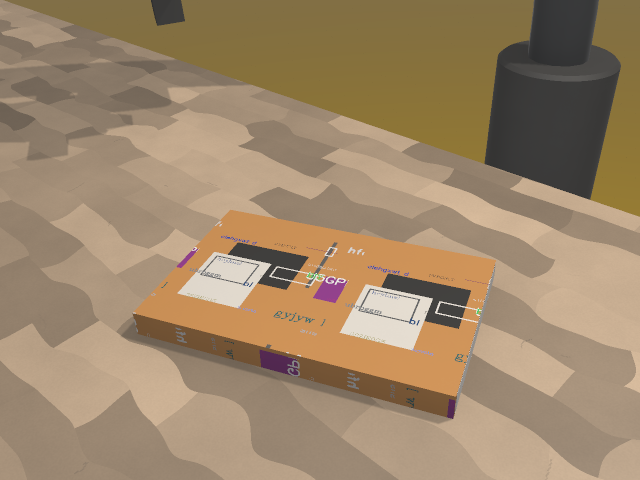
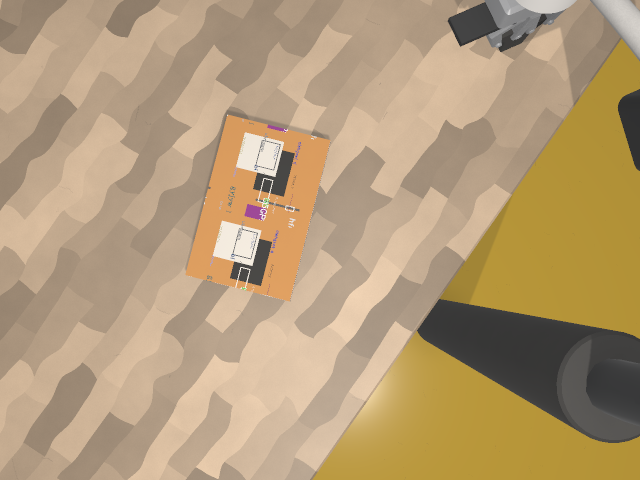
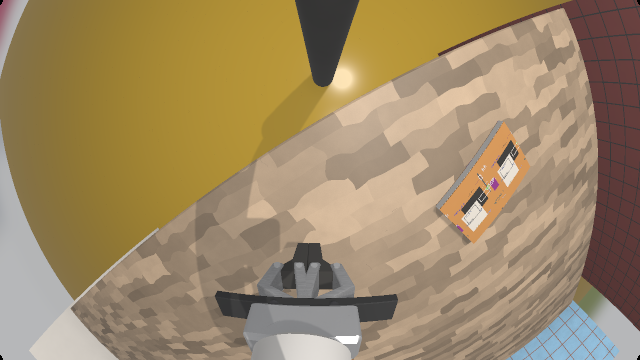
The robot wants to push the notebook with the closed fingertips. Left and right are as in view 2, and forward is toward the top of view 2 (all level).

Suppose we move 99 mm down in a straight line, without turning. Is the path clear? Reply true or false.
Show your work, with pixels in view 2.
Path of the gripper's tip: [506, 37] to [475, 76]
Height above the table: 73 mm to -26 mm
After 72 mm, a finger hits the table at [478, 57].
Answer: false
